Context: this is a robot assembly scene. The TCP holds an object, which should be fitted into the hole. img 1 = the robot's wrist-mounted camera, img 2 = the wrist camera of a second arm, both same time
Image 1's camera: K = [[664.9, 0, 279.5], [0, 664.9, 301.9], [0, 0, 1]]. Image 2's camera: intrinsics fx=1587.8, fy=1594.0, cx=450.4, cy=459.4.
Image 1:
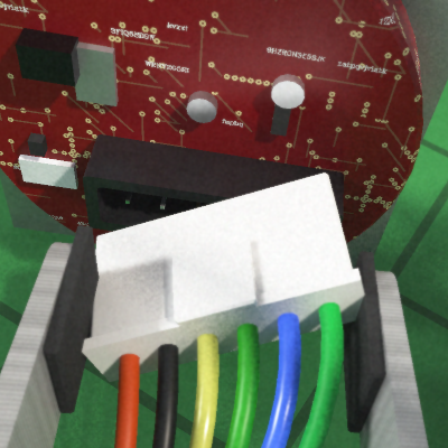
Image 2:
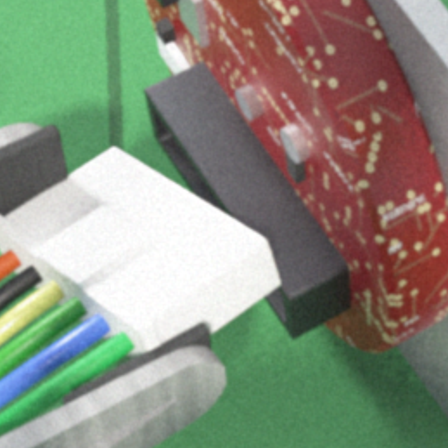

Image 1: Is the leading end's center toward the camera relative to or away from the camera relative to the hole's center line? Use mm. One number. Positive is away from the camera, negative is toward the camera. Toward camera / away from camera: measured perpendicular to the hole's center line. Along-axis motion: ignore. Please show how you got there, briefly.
Image 1: leading end at [217, 221], hole at [212, 221]
Image 2: leading end at [194, 212], hole at [218, 213]
Let g be the gap along the axis, d the offset away from image 1's camera, and s the offset to the right in image 1
s ≈ 0.7 mm
In image 1 it looks -0.1 mm out along the axis: 0.75 g + 0.66 d = -0.1
In image 2 it looks 3.0 mm out along the axis: 0.98 g + 0.18 d - 0.1 s = 3.0
Solving: g = 4.0 mm, d = -4.7 mm
So: -4.7

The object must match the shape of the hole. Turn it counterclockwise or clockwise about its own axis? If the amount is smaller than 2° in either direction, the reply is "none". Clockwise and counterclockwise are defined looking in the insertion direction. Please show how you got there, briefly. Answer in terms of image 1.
Across its leading end, its midline runs from [106, 251] to [332, 189]
Matched to the hole, that would run from [94, 219] to [331, 223]
So it's rolled about 23° counterclockwise
So: Clockwise

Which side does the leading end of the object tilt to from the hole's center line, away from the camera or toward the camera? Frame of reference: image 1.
Away

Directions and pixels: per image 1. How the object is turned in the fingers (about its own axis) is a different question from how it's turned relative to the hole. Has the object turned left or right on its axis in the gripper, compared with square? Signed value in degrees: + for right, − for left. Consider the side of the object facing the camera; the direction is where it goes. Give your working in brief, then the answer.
Across its leading end, its midline runs from [106, 251] to [332, 189]
Square in the fingers, that would run from [94, 221] to [332, 221]
So it's rolled about 21° left
So: -21

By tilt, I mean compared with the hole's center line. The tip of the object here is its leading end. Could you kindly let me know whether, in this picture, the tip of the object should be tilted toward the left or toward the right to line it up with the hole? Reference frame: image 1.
The tip should be tilted toward the right.

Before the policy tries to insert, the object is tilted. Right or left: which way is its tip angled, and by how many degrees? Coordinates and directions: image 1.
Left, 10 degrees
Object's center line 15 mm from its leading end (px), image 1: [223, 291]
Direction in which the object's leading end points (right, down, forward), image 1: [-0.12, -0.78, 0.62]
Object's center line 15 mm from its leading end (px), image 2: [114, 267]
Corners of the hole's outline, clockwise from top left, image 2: [151, 105], [282, 295], [286, 324], [158, 139]
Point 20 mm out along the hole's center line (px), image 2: [100, 274]
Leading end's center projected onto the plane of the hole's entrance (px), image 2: [218, 201]
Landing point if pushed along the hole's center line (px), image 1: [219, 204]

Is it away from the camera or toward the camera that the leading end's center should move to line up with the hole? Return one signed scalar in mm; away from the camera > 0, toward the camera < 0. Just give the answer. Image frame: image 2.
4.5

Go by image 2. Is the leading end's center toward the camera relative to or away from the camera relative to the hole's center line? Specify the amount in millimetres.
Toward, 4.5 mm

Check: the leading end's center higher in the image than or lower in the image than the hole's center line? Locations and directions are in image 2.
Higher

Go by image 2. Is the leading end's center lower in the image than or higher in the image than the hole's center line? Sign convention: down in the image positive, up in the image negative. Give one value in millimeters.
-1.7
